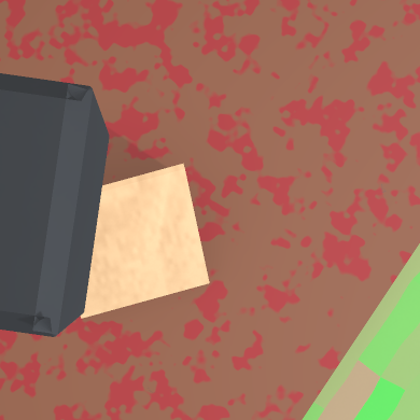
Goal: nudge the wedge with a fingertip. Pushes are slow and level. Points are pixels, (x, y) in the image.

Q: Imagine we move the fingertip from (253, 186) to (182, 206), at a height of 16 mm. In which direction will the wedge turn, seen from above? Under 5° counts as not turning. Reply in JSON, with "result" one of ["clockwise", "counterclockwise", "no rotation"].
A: {"result": "no rotation"}
